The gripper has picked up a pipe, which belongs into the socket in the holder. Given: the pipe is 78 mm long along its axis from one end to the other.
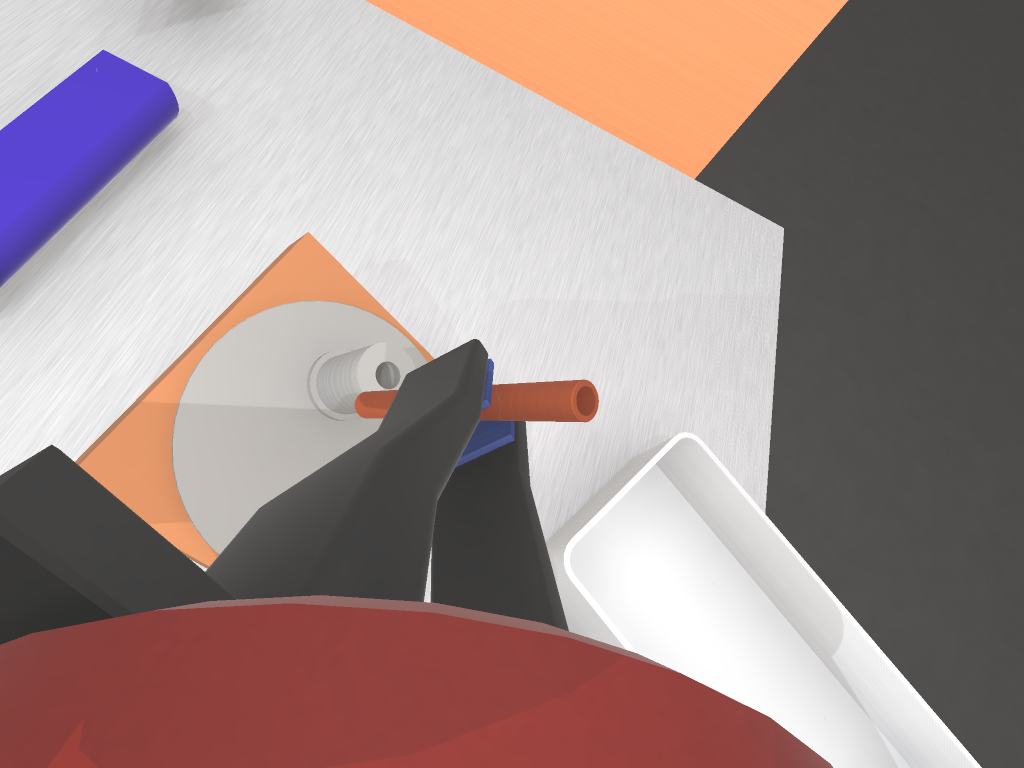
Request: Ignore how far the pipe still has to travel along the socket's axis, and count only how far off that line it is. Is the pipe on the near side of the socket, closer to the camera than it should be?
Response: Yes

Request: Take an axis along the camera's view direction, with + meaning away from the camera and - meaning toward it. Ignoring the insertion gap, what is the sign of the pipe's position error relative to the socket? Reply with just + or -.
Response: -

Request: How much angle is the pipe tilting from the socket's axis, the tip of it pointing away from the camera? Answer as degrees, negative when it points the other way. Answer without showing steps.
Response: 1

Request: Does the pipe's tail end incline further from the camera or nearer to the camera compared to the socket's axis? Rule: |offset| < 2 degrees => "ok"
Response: ok
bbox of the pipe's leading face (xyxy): [354, 391, 379, 418]
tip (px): [367, 404]
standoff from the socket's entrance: 7.1 mm

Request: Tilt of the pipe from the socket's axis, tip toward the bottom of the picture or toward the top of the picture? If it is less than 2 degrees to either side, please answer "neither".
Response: up
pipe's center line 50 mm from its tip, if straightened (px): [482, 387]

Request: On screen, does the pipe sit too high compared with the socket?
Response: No
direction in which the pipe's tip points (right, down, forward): [-0.68, 0.03, 0.73]
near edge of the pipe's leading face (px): [354, 407]
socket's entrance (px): [388, 375]
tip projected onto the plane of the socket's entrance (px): [354, 406]
